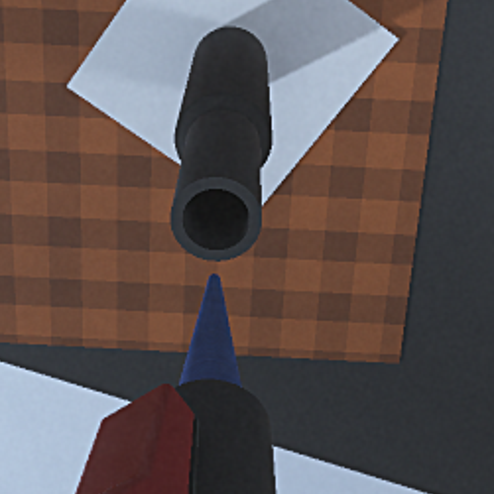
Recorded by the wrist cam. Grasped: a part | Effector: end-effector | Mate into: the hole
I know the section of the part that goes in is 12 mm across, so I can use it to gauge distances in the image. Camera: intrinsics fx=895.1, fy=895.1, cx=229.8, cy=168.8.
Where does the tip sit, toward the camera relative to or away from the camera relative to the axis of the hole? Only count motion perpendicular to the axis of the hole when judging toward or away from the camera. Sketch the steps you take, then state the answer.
Tip at (214, 279), hole at (216, 219)
Gap along the axis ≈ 22.7 mm
Pushed straight in, it lands at (218, 231)
Its miss has a component of 10.9 px away from the camera
Scale that way ≈ 4.13 px/mm
Offset = 10.9 / 4.13 = 2.6 mm
=> Away
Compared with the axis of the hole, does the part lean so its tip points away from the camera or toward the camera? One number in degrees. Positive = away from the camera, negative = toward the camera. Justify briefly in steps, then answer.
Tip at (214, 279)
50 mm back along its center line: (208, 435)
If it were straight, that would be at (201, 441)
The difference has a component of 6.7 px toward the camera
At about 5.71 px/mm, that's 6.7 / 5.71 = 1.2 mm
Its rear end leans asin(1.2 / 50) = 1° that way, so its tip points away from the camera
=> 1
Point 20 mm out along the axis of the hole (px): (212, 260)
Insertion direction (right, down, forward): [0.02, -0.36, 0.93]
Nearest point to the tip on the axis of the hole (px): (211, 267)
